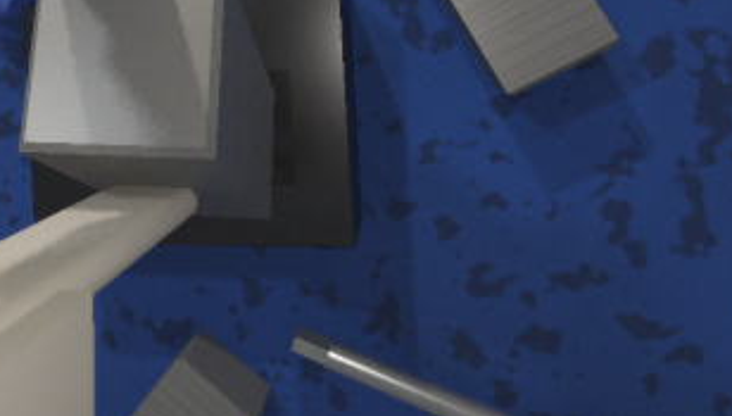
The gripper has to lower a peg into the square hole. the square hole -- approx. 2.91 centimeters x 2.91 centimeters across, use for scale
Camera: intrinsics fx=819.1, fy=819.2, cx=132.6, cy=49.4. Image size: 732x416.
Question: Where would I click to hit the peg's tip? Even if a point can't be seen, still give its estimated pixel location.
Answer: [209, 153]
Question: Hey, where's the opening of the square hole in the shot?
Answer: [235, 128]
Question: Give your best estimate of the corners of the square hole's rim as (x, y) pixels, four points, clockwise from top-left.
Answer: [177, 74], [289, 69], [296, 185], [183, 185]
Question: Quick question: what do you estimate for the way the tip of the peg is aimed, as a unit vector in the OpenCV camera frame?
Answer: [0.25, 0.30, 0.92]
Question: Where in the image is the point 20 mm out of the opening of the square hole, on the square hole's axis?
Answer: [219, 137]
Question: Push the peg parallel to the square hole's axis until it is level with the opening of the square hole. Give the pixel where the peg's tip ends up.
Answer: [237, 137]
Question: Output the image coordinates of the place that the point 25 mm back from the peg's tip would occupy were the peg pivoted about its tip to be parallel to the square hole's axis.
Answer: [180, 170]
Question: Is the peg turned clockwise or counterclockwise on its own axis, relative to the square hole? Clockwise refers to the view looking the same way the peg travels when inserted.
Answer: clockwise
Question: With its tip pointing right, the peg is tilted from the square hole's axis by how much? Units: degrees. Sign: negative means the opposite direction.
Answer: -3
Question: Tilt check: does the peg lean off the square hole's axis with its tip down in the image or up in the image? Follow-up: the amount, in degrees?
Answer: 18 degrees down
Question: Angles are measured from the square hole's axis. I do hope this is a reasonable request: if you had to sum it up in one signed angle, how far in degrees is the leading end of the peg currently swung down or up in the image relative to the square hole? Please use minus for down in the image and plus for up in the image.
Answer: -18°
